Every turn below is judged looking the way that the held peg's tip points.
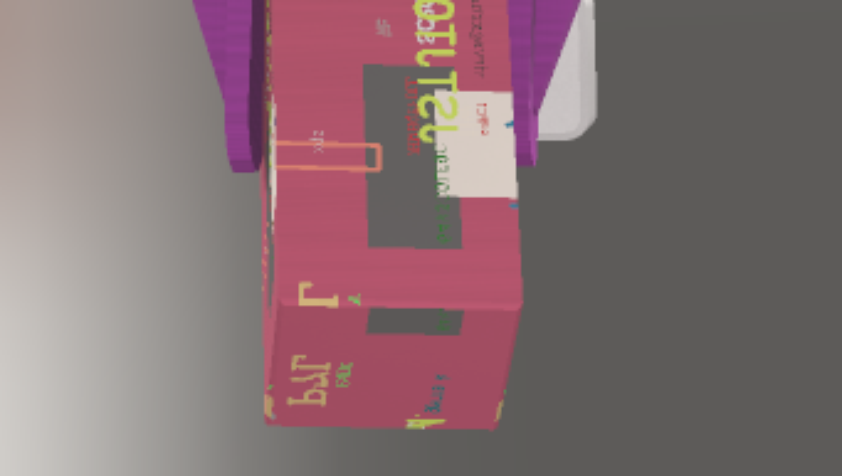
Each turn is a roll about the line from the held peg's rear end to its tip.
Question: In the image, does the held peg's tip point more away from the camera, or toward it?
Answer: Toward
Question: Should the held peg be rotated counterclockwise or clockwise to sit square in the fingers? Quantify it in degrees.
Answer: 11° clockwise
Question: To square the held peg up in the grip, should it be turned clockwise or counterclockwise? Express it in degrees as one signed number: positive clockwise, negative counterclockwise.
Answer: 11
